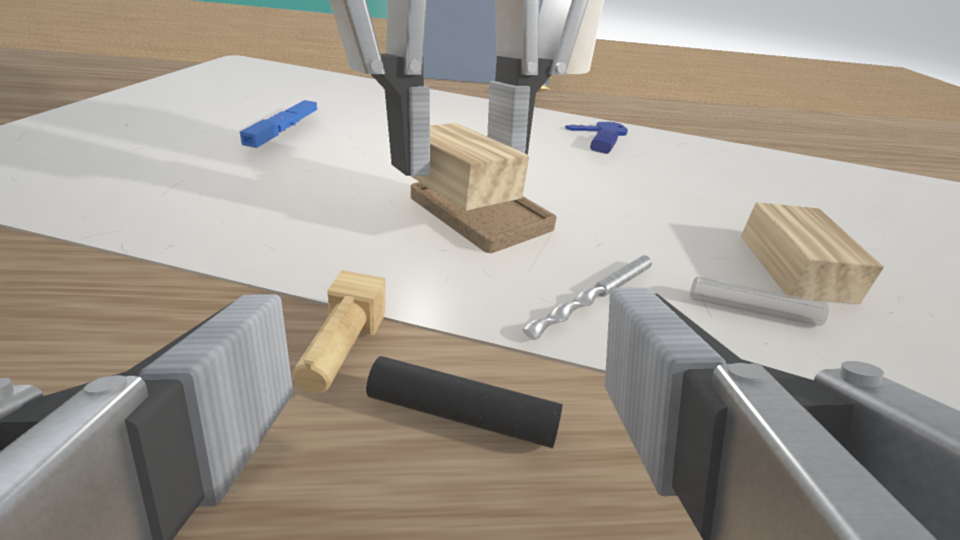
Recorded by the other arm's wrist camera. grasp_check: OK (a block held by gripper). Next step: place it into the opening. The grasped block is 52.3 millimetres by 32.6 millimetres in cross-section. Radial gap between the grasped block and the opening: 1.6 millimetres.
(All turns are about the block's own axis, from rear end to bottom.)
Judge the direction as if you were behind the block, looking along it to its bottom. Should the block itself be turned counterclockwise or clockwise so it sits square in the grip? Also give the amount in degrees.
clockwise, 13 degrees

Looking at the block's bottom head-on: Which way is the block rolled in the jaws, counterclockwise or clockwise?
clockwise
